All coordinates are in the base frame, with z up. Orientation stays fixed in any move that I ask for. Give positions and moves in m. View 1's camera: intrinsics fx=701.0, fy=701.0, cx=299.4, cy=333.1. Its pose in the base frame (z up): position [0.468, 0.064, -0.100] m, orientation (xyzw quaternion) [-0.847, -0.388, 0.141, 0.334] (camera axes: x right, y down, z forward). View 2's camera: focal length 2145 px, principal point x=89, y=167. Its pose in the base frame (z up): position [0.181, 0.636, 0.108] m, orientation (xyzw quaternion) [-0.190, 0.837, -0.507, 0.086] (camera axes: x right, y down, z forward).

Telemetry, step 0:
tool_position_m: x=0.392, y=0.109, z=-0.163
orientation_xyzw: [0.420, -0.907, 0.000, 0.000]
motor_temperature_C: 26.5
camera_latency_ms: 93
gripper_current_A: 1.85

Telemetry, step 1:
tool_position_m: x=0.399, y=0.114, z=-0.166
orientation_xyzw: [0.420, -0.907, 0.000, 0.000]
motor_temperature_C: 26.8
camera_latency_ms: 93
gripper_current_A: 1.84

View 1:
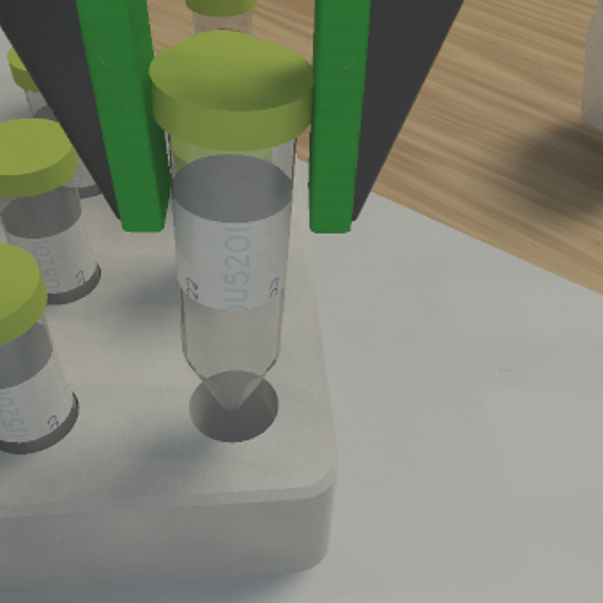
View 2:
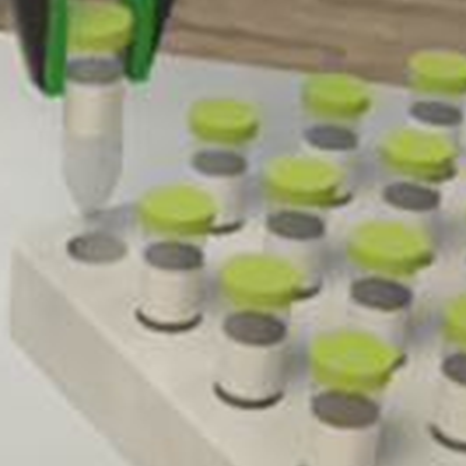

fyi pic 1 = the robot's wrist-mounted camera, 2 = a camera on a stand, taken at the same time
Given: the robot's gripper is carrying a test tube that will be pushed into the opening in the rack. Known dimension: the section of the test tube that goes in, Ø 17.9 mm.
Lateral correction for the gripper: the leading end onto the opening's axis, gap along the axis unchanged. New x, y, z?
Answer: x=0.395, y=0.117, z=-0.166
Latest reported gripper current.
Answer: 1.84 A
